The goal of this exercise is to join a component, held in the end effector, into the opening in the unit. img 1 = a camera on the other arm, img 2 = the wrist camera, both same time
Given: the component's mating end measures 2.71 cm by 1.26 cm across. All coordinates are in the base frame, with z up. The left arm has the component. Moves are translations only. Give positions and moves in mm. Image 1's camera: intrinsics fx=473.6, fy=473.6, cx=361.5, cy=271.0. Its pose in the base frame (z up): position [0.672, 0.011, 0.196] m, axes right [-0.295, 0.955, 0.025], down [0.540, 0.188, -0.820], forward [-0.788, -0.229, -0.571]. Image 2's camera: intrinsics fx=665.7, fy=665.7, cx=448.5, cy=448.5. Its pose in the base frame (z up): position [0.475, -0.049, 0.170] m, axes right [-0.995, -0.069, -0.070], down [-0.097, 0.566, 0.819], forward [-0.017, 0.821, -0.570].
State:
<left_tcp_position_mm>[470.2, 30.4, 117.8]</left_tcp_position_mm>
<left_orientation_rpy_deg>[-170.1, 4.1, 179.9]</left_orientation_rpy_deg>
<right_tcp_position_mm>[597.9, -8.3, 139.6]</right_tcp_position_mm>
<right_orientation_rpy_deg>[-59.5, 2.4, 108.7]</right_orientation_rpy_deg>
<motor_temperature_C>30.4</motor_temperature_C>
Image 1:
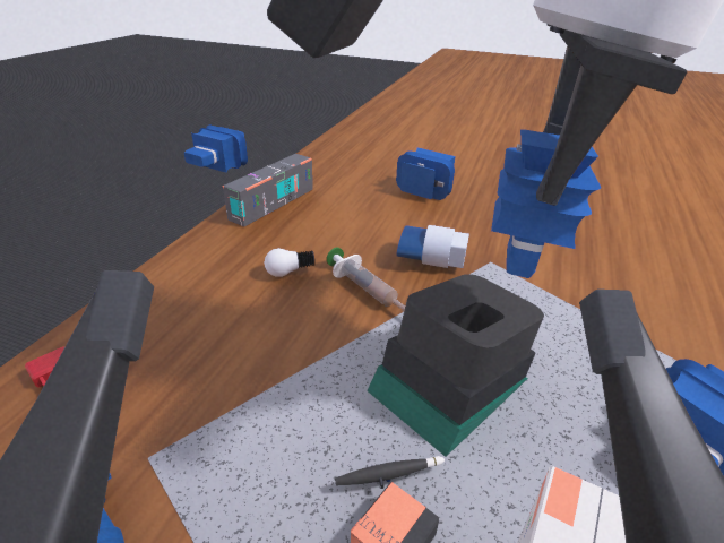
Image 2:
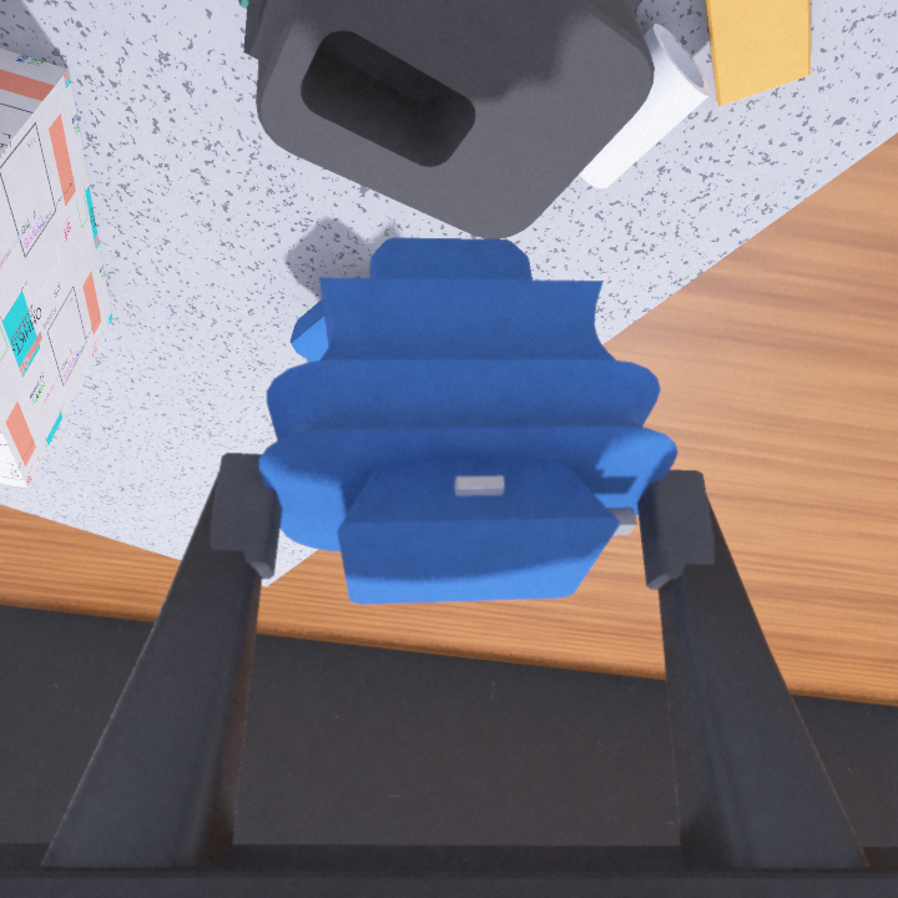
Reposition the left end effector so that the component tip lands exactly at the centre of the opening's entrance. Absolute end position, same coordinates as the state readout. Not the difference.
[483.3, 16.6, 93.4]
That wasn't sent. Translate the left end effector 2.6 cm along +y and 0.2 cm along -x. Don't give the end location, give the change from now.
[-2.0, 26.0, 0.0]
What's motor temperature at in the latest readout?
30.4 C
